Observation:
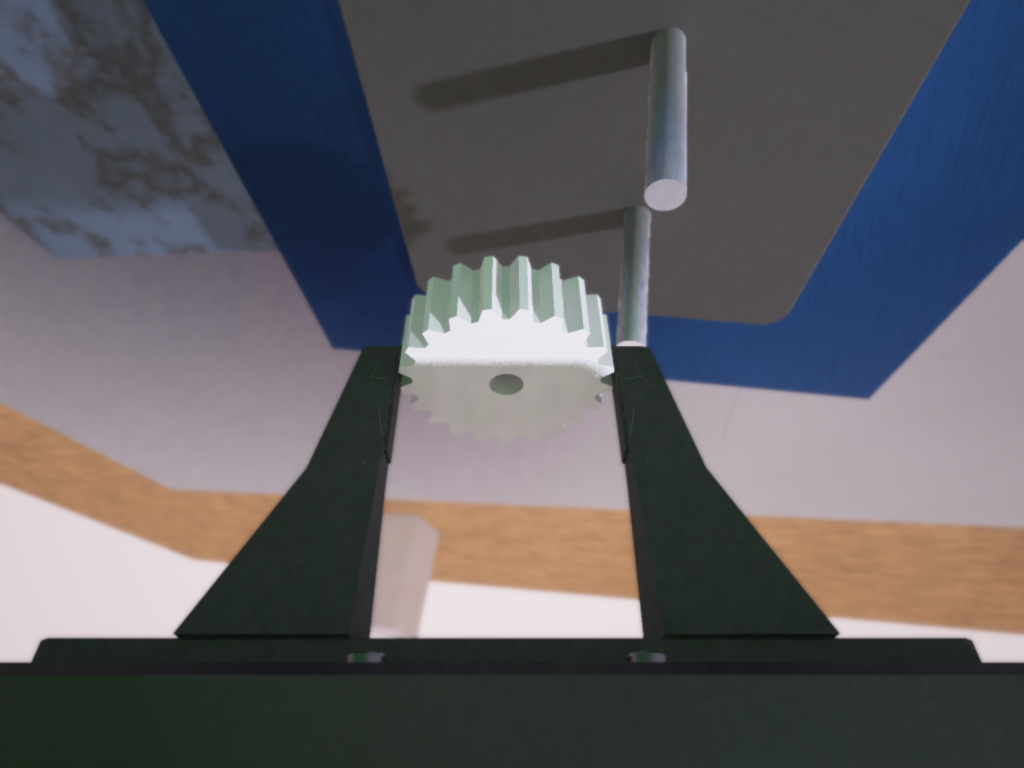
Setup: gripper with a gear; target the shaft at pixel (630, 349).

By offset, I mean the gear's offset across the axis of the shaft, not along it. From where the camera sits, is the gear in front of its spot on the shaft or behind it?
in front

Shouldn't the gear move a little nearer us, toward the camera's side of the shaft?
No

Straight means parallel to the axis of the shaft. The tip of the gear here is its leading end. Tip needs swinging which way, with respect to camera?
Toward the camera.

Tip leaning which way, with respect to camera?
Away from the camera.

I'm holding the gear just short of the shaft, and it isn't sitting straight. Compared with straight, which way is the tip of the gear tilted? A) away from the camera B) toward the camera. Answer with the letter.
A

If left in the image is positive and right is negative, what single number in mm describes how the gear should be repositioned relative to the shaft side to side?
-26.8 mm

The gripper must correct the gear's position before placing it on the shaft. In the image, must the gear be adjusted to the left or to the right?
To the right

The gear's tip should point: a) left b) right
b

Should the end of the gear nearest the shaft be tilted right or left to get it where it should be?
right
